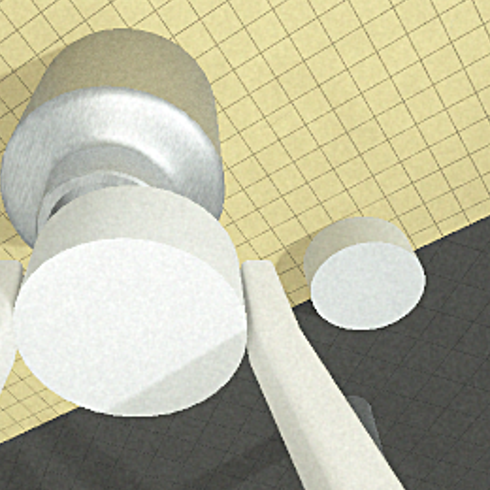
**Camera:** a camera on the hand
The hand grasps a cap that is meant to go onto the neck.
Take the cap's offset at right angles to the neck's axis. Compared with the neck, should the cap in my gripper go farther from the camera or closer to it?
It should go farther from the camera.

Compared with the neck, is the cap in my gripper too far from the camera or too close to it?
It's too close to the camera.

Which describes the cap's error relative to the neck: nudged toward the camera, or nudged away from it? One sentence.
It's nudged toward the camera.

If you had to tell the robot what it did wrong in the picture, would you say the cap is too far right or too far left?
I'd say it's too far right.

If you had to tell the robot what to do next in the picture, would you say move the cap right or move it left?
I'd say move it left.

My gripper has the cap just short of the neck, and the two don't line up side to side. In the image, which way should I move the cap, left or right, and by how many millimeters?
Left, 9.6 mm
